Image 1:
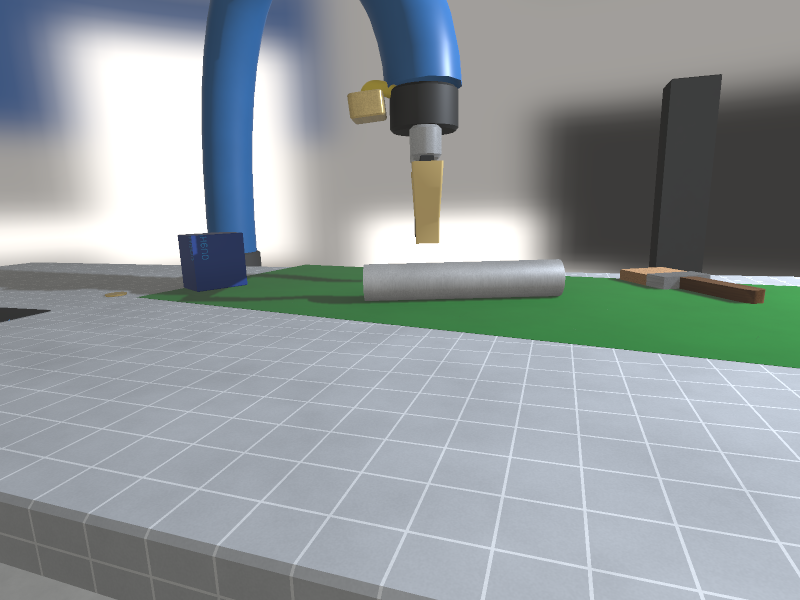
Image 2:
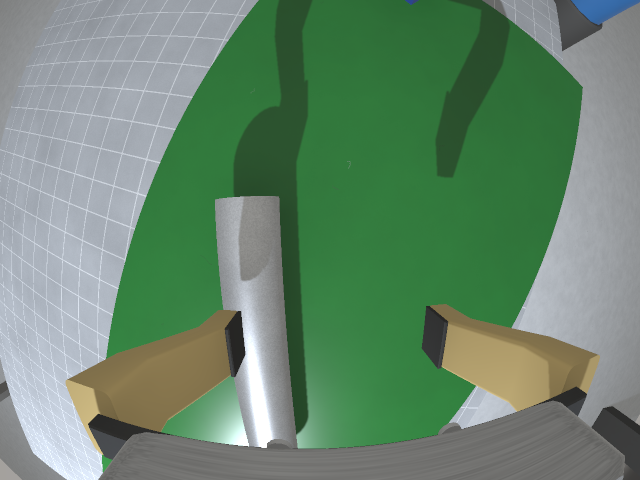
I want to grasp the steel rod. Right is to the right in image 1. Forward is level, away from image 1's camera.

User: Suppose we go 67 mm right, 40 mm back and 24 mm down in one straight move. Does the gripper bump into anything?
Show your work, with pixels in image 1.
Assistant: Path of the gripper's tip: (425, 239) to (495, 264)
Height above the table: 56 mm to 32 mm
Nothing is in the way.
Answer: No.
